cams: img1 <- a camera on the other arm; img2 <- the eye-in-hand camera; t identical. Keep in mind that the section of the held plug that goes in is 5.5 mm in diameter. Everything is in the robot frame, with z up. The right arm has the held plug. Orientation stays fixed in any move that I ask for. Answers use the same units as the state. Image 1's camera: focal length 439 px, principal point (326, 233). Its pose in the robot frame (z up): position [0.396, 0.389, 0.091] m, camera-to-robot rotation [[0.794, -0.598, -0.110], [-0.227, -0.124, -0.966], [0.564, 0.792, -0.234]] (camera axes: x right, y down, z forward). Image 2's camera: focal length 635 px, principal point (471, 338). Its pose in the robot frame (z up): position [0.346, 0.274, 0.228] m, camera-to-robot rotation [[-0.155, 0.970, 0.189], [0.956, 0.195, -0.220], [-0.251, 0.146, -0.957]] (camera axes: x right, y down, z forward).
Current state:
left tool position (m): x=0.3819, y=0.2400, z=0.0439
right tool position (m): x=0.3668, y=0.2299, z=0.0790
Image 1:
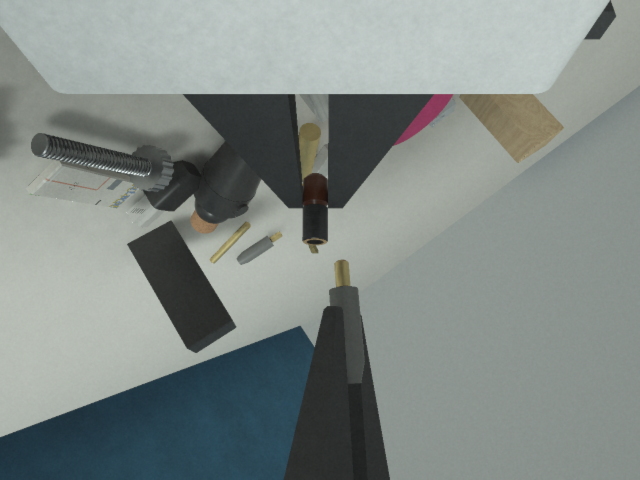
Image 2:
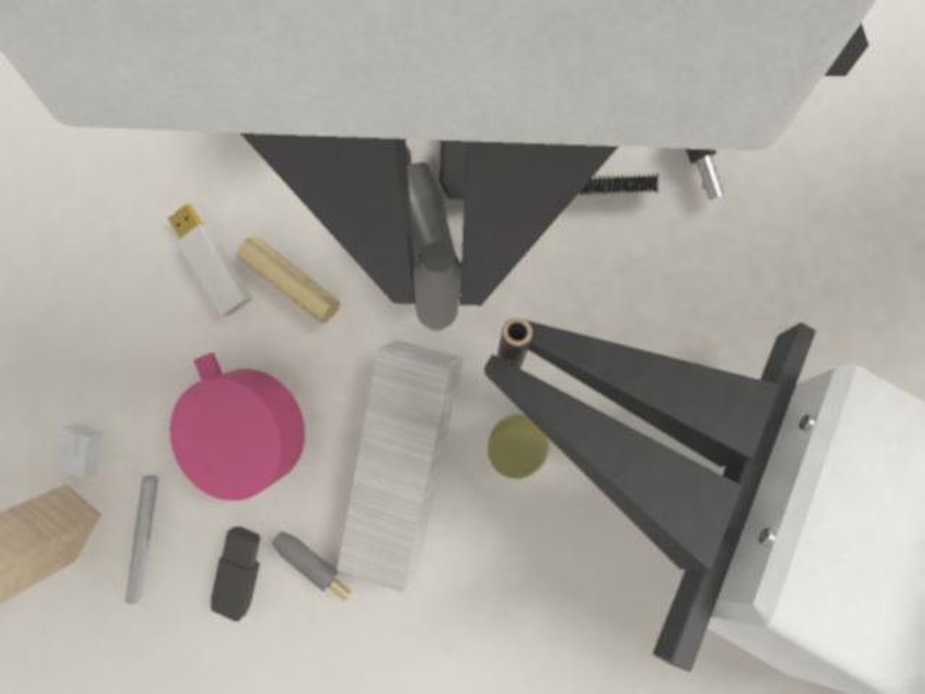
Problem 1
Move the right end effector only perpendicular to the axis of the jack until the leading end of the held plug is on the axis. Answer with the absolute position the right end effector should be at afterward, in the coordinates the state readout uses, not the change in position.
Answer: x=0.3650, y=0.2514, z=0.0735
